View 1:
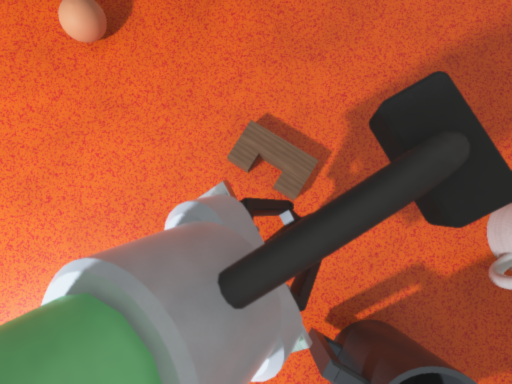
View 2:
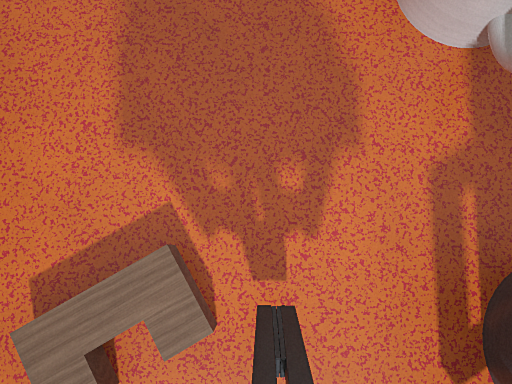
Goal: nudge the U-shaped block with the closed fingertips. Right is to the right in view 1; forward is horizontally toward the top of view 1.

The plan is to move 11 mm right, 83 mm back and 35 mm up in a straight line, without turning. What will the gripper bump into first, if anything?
The mug
